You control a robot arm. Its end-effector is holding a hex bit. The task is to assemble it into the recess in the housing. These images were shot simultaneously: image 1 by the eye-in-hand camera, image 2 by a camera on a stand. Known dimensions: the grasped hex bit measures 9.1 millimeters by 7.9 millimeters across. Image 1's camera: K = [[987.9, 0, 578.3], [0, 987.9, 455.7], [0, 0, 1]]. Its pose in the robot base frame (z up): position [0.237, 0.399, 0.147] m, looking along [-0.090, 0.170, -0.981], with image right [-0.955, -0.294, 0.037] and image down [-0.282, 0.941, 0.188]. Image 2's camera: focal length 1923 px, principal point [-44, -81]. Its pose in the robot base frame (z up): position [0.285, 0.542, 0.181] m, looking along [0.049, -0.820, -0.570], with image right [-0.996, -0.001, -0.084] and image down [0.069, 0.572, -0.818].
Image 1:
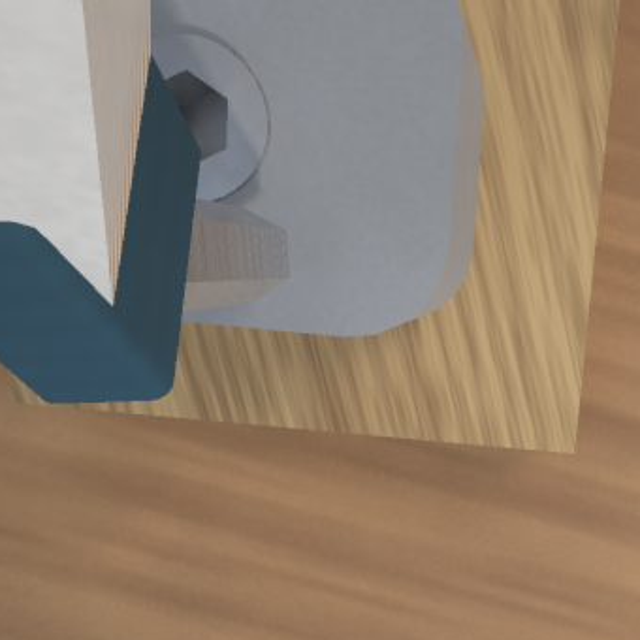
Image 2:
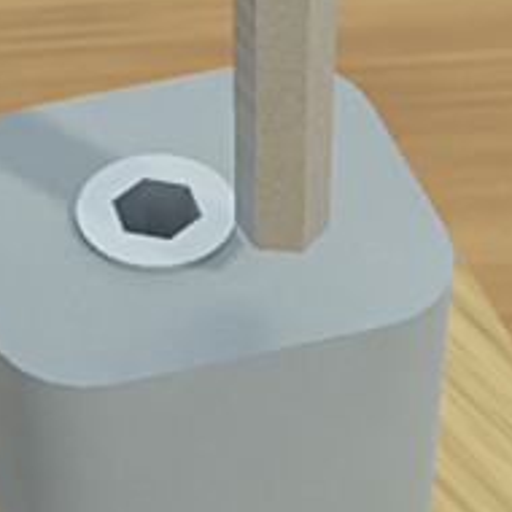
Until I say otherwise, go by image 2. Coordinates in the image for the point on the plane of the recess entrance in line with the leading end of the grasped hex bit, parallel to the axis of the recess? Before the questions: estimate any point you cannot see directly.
[280, 277]
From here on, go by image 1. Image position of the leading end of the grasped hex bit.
[249, 255]
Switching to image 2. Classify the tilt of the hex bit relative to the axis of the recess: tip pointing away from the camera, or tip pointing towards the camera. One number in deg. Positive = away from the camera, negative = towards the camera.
0
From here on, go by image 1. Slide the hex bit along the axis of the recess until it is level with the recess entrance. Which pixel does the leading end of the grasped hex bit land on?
[268, 256]
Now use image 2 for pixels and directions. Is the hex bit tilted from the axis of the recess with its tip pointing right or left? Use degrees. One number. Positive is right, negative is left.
0
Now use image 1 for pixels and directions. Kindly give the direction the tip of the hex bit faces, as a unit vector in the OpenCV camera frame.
[-0.04, -0.19, 0.98]
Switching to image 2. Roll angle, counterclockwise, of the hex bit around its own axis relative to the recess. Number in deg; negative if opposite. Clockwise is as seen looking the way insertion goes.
+8
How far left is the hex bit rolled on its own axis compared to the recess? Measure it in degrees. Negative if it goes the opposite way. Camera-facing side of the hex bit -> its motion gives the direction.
-8
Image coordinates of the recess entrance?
[156, 208]
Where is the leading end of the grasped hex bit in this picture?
[281, 226]
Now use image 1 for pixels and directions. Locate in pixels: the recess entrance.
[185, 119]
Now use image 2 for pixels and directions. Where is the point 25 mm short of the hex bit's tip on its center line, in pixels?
[284, 24]
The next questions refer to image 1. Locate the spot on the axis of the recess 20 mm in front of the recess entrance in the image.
[99, 84]
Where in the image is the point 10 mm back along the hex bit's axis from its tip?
[216, 254]
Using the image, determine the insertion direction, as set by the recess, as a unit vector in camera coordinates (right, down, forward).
[-0.04, -0.19, 0.98]
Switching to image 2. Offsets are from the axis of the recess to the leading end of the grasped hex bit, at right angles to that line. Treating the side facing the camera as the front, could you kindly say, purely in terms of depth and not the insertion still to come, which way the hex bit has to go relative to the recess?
Toward the back
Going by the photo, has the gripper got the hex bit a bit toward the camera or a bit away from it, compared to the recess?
A bit toward the camera, 9.6 mm.
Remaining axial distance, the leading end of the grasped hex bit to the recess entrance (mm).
7.0 mm
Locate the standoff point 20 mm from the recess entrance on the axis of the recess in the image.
[151, 59]
